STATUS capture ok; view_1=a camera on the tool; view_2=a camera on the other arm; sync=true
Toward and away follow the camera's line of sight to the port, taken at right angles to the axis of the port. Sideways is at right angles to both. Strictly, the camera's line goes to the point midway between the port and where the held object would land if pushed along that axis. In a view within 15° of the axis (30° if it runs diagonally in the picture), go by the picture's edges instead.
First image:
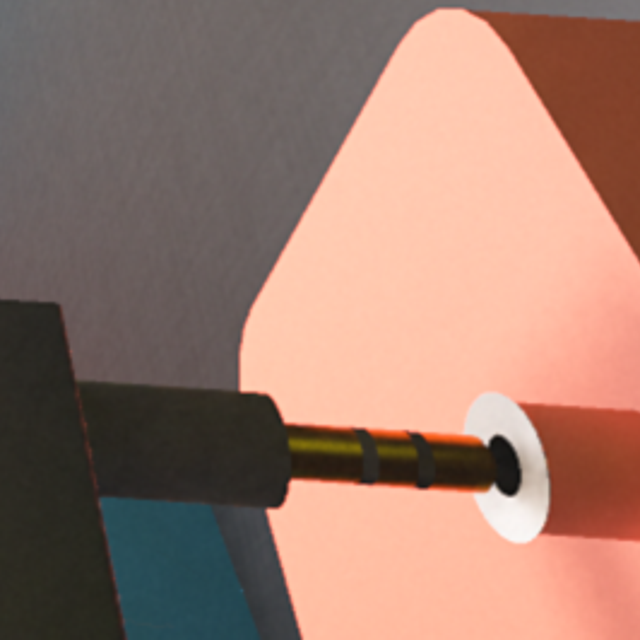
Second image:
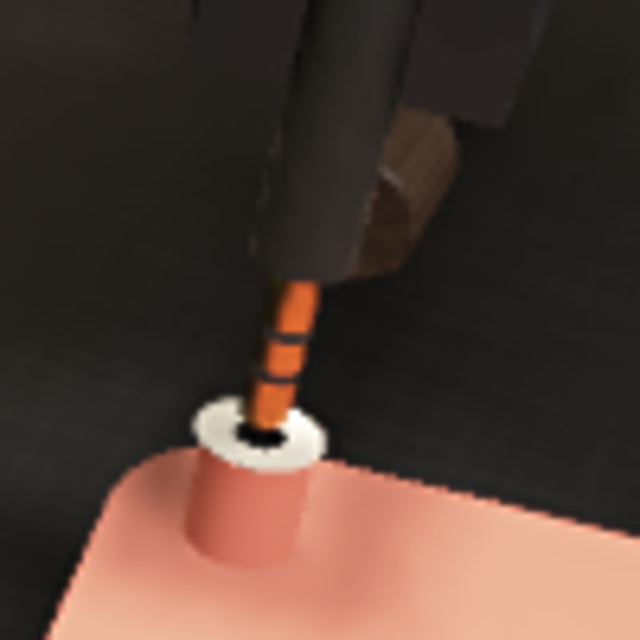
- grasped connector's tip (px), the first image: (486,464)
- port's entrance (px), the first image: (504,465)
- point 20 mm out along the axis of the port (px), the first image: (199,444)
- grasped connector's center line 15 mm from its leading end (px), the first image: (253,448)
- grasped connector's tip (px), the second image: (261,419)
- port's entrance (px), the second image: (259,434)
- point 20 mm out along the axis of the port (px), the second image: (309,195)
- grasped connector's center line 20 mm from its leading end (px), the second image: (320,184)
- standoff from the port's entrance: 1.2 mm
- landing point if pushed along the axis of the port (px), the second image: (258,433)
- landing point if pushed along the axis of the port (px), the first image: (505,466)
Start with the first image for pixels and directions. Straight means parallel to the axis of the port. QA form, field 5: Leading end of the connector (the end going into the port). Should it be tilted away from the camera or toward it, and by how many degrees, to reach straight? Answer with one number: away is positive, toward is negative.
2°
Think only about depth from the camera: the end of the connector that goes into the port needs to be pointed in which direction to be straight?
Away from the camera
